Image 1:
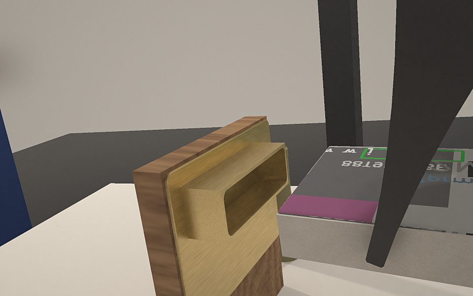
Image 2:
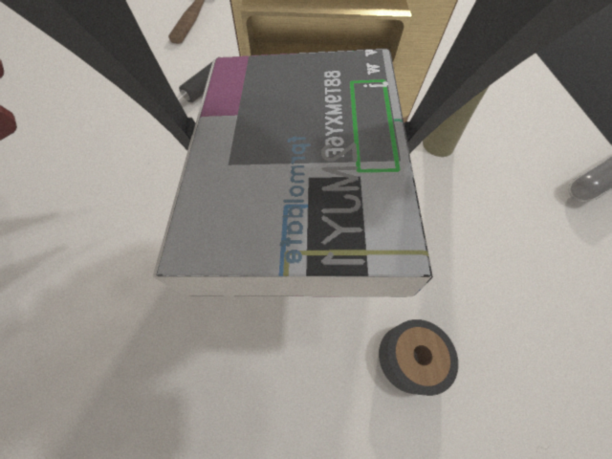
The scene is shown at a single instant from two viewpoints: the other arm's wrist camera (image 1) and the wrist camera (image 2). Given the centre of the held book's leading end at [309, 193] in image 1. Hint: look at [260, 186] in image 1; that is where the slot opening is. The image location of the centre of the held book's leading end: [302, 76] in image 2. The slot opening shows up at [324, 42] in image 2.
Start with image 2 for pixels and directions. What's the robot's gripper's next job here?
Twist the held book 5° clockwise, as seen from its rear end. Shift the held book 11 mm to the right and 3 mm further from the camera. Then guide it straight in.
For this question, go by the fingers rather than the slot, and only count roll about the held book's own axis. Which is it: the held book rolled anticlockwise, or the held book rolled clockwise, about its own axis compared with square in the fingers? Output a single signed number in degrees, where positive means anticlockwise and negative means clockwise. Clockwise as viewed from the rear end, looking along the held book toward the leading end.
5
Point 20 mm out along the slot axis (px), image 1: [296, 188]
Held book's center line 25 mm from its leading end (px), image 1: [364, 197]
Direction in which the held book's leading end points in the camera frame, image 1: [-0.87, -0.02, 0.50]
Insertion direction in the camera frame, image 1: [-0.88, -0.02, 0.47]
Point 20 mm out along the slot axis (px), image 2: [325, 67]
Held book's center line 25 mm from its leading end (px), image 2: [300, 116]
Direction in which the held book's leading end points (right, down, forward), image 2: [0.02, -0.88, 0.47]
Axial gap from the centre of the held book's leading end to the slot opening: 31 mm
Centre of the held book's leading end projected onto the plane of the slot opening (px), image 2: [302, 36]
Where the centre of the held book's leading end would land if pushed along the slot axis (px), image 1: [250, 189]
